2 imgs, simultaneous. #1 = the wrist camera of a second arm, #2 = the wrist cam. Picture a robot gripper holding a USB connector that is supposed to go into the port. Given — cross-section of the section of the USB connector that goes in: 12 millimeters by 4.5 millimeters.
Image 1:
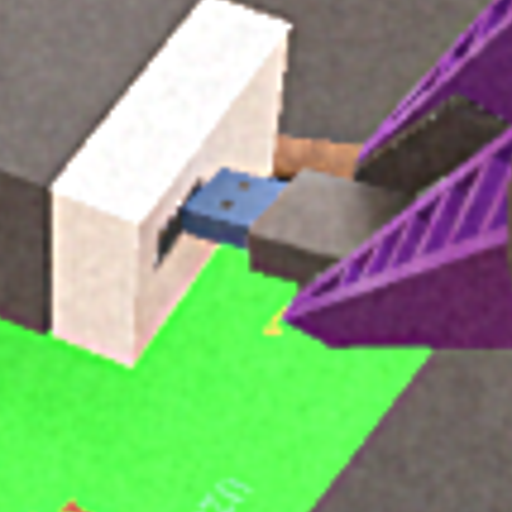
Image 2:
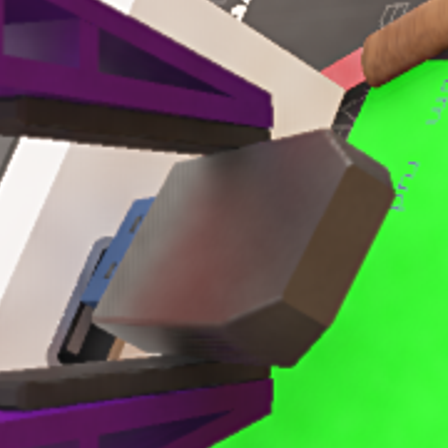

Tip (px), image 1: [201, 199]
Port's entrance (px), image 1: [178, 223]
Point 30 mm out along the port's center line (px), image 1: [369, 296]
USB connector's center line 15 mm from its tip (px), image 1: [293, 224]
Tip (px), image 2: [125, 259]
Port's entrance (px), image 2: [101, 313]
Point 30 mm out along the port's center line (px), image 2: [254, 324]
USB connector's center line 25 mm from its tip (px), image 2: [208, 254]
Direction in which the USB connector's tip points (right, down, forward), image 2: [-0.42, 0.02, 0.91]
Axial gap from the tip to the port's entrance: 1 mm
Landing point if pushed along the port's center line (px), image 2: [121, 259]
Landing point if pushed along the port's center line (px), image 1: [196, 198]
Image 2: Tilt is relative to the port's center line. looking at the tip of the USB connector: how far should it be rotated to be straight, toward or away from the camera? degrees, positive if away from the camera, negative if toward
-10°
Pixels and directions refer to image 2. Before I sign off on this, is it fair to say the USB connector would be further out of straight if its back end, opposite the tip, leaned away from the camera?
No
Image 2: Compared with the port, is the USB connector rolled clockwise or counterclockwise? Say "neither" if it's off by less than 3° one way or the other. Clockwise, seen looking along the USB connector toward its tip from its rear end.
Clockwise
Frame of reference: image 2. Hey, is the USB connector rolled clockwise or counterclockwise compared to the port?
Clockwise
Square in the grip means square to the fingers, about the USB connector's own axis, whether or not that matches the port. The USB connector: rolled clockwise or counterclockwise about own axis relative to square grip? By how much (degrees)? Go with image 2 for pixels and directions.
Clockwise, 30°
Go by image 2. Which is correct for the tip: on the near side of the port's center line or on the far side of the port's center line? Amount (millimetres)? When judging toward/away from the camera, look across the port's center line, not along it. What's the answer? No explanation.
Far side, 2 mm
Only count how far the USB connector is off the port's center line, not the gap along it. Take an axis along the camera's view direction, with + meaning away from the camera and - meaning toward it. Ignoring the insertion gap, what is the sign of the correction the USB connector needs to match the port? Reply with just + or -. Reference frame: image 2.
-
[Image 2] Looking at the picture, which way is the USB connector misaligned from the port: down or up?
Up
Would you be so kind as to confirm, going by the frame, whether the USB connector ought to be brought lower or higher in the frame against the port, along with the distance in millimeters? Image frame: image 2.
Lower, 6 mm
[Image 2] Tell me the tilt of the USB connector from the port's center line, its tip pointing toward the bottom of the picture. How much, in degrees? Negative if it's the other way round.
1
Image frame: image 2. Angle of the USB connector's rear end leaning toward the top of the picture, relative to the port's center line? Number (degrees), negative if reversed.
1
